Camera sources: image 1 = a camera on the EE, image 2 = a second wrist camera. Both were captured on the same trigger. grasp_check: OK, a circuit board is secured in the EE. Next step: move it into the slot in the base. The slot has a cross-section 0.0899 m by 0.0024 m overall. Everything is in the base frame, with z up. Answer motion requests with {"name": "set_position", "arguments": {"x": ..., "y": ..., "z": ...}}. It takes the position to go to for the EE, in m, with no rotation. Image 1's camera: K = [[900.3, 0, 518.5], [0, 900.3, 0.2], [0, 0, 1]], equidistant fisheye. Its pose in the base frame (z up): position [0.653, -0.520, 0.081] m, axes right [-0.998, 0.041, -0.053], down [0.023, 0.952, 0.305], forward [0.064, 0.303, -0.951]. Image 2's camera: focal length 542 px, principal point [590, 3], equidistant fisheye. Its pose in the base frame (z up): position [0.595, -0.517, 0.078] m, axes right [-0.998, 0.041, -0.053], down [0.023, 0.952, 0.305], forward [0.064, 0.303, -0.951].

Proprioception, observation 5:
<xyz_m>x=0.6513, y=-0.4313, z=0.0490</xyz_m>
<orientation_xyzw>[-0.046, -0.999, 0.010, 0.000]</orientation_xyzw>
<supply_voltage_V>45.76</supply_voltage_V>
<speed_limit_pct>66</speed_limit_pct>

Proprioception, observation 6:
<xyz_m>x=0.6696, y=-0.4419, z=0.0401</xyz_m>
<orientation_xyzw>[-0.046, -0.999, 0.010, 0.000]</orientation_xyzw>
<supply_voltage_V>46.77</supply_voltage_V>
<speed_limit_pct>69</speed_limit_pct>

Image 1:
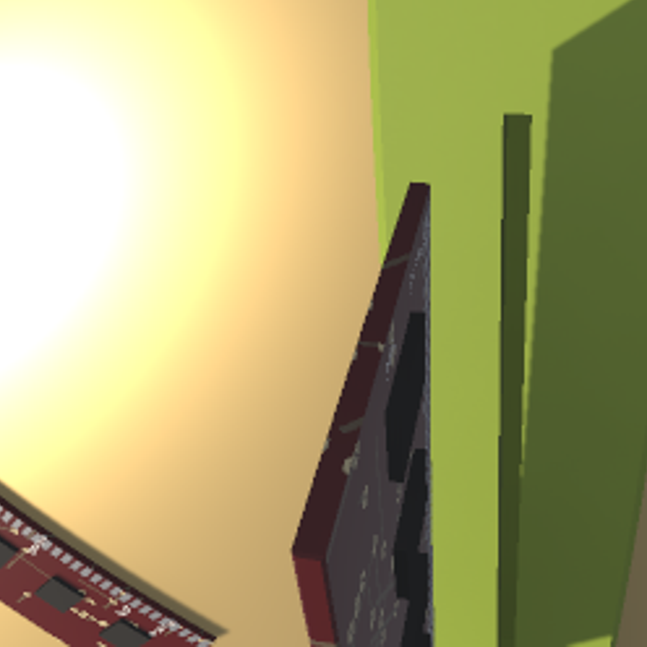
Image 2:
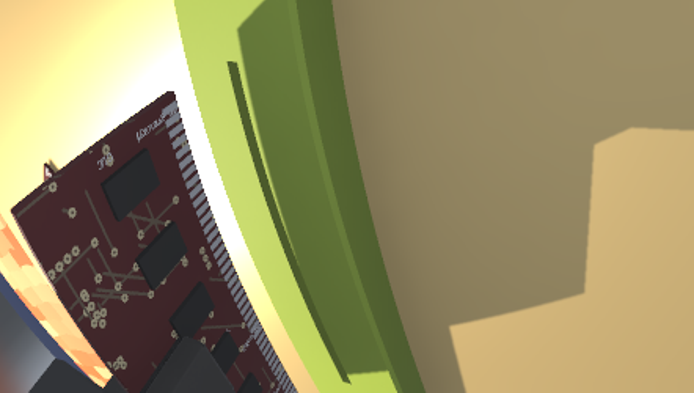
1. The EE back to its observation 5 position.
{"name": "set_position", "arguments": {"x": 0.6513, "y": -0.4313, "z": 0.0490}}
